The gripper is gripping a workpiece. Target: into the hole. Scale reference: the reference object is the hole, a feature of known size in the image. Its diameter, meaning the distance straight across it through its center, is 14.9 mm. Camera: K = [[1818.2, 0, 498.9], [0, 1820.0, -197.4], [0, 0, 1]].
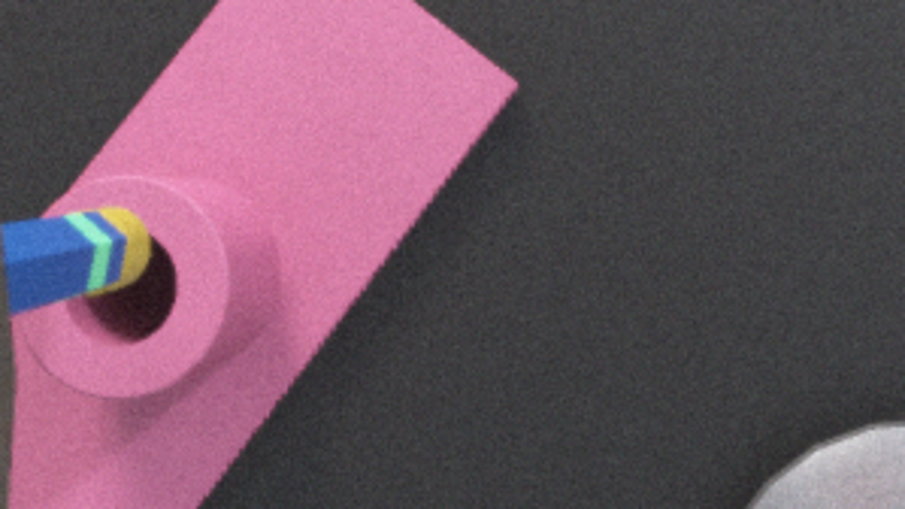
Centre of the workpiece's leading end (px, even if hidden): (113, 247)
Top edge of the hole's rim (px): (123, 227)
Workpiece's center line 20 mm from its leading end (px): (68, 257)
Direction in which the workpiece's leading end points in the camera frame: [0.04, 0.18, 0.98]
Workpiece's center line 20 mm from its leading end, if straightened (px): (67, 251)
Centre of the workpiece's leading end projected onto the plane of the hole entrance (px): (136, 245)
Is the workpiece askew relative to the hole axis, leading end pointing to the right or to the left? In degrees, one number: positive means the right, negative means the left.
-1
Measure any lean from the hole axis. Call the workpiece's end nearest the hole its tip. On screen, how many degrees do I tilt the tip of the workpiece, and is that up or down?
2°, down
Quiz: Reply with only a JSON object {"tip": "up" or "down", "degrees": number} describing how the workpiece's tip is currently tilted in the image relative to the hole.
{"tip": "up", "degrees": 2}
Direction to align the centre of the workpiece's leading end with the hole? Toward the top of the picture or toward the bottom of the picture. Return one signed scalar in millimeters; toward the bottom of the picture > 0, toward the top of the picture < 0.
5.2
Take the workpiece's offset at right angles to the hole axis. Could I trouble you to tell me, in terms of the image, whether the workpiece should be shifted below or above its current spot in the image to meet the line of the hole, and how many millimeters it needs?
Below, 5.2 mm
